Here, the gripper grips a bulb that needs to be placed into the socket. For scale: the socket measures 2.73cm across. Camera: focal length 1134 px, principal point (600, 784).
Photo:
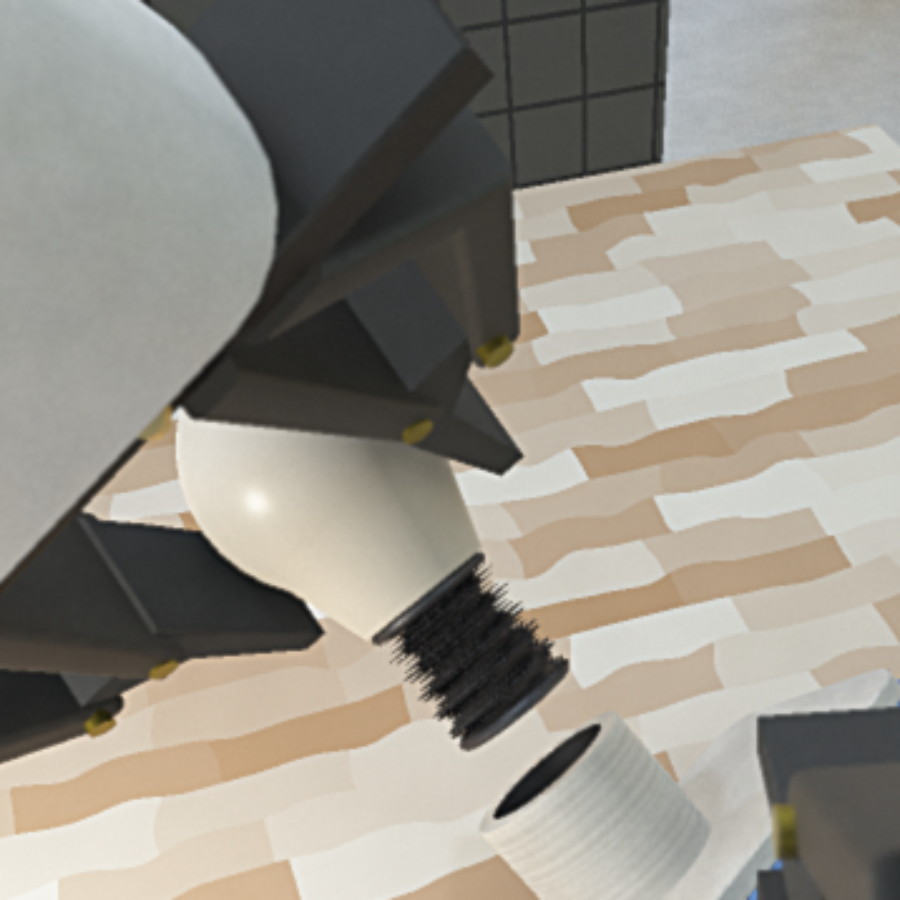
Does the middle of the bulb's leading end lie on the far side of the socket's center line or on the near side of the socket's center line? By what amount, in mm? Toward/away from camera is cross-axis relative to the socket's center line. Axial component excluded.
Can't tell exactly from this view: probably between 18.0 mm to the near side and 7.0 mm to the near side. I'd look again from closer, or from another side.
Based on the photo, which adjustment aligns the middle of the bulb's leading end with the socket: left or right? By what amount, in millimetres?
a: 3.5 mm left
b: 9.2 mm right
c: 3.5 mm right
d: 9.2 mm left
a
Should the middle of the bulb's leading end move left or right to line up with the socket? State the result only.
left
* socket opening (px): (546, 770)
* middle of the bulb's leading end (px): (518, 709)
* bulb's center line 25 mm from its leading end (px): (428, 598)
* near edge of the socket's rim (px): (555, 781)
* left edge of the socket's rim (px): (493, 817)
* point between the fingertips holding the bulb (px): (376, 509)
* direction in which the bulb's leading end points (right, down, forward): [0.61, 0.76, 0.22]
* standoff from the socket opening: 13.9 mm
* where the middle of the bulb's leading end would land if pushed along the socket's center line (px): (567, 766)
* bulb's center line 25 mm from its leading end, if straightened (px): (424, 602)
